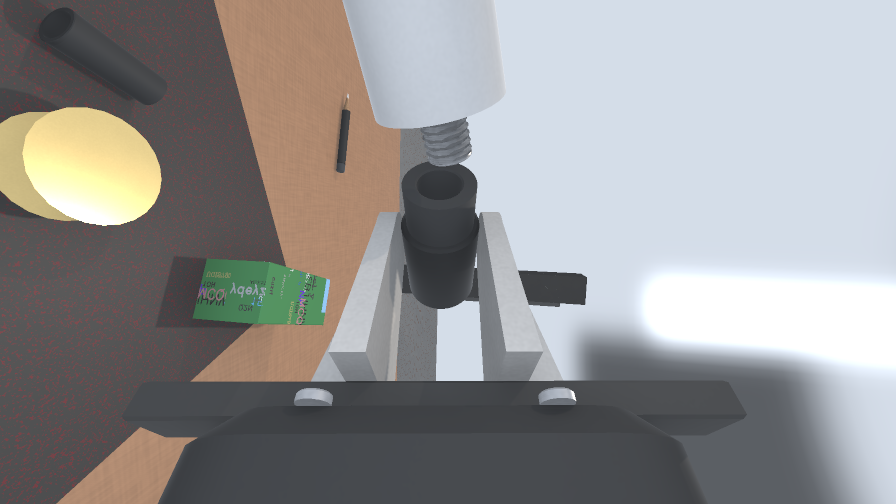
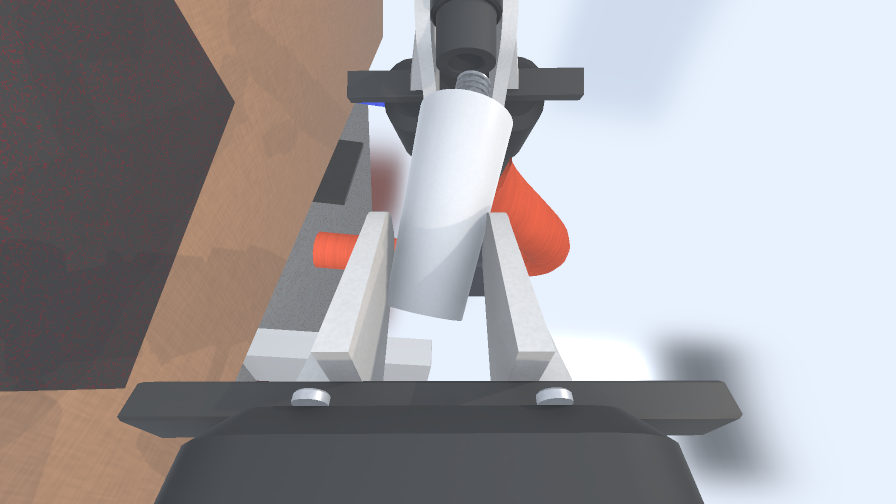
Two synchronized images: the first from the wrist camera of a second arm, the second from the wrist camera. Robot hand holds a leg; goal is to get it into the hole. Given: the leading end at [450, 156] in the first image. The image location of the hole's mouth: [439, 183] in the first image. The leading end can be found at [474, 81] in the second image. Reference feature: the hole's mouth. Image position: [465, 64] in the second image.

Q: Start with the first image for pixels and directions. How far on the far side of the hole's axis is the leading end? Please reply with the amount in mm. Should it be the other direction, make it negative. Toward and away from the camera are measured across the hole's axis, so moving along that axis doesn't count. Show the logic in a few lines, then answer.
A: The first image: leading end at [450, 156], hole at [439, 183]
The second image: leading end at [474, 81], hole at [465, 64]
Let g be the gap along the axis, d the offset away from the first image's camera, and s the offset to the right in the first image
s ≈ 2.4 mm
In the first image it looks 5.7 mm out along the axis: 0.77 g + 0.64 d - 0.01 s = 5.7
In the second image it looks 4.3 mm out along the axis: 0.9 g - 0.44 d + 0.01 s = 4.3
Solving: g = 5.7 mm, d = 2.0 mm
Final answer: +2.0
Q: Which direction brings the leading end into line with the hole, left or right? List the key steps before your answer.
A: Leading end at [450, 156], hole at [439, 183]
Gap along the axis ≈ 5.7 mm
Pushed straight in, it lands at [450, 177]
Its miss has a component of 10.4 px right
Scale that way ≈ 4.38 px/mm
Offset = 10.4 / 4.38 = 2.4 mm
Final answer: left
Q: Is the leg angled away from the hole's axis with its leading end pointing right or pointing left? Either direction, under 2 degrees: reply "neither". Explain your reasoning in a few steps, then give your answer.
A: Leading end at [450, 156]
20 mm back along its center line: [429, 51]
If it were straight, that would be at [451, 55]
The difference has a component of 23.0 px left
At about 5.77 px/mm, that's 23.0 / 5.77 = 4.0 mm
Its rear end leans asin(4.0 / 20) = 12° that way, so its leading end points right
Final answer: right
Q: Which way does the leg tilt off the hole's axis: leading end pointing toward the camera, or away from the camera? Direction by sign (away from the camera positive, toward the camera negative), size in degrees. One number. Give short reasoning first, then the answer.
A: If it were straight, the leg would be seen about 55° from end-on
It's seen about 67° from end-on
Its rear end leans 67 - 55 = 12° away from the camera, so its leading end points toward the camera
Final answer: -12
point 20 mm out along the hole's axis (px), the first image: [438, 95]
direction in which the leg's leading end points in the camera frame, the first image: [0.19, 0.75, 0.63]
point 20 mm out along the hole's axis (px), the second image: [465, 135]
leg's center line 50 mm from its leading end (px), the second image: [436, 255]
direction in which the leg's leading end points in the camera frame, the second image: [0.21, -0.97, 0.12]
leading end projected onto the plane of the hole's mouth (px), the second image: [474, 60]
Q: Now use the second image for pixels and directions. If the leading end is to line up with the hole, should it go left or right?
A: left
